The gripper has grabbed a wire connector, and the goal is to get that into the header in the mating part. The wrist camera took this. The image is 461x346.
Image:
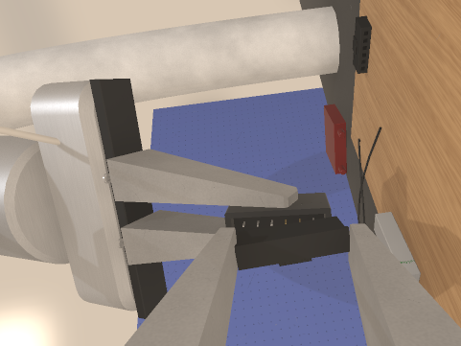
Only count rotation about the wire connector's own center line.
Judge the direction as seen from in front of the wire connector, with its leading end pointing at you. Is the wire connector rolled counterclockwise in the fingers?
No
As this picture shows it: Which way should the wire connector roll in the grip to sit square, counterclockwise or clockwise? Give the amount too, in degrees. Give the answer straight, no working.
Clockwise, 6 degrees
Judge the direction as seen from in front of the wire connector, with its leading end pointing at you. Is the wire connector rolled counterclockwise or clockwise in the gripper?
Clockwise
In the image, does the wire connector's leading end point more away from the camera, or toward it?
Away
